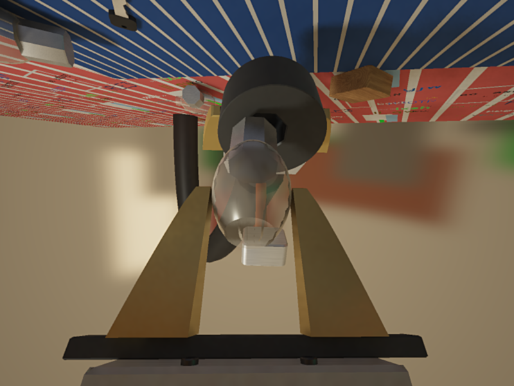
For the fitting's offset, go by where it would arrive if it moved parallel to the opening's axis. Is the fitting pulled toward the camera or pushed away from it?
pulled

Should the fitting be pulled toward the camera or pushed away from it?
pushed

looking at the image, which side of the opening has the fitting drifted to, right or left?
left

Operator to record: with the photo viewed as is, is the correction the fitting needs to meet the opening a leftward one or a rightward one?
Rightward

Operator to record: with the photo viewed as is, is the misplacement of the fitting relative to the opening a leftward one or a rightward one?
Leftward
